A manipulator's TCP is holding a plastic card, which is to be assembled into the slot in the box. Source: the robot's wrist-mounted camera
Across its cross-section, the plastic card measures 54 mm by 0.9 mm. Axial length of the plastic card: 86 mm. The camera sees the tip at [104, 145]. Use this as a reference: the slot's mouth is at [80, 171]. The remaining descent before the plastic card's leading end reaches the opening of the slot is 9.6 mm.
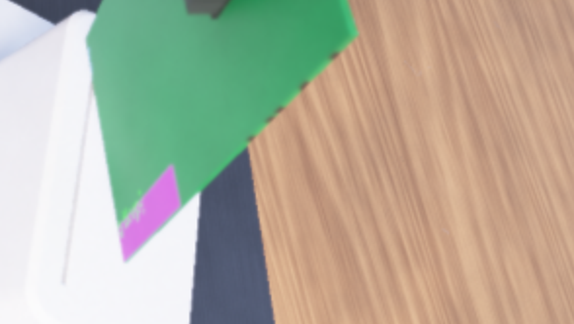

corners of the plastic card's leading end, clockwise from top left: [85, 44], [89, 44], [126, 257], [121, 257]
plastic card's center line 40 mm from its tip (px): [168, 47]
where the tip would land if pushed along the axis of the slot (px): [74, 157]
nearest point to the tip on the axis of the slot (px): [111, 160]
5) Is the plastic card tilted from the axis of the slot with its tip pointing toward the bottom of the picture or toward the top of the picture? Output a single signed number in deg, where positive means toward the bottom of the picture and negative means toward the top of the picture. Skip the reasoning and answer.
17
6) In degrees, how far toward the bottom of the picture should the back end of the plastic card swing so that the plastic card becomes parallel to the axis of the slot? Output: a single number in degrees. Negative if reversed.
17
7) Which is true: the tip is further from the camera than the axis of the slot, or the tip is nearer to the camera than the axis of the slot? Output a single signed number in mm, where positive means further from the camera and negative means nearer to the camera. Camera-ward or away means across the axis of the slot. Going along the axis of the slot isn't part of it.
0
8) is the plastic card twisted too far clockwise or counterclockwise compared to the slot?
counterclockwise
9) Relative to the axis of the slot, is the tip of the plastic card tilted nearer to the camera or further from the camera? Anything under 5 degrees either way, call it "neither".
further
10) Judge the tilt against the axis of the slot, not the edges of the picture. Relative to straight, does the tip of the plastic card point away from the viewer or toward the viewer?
away
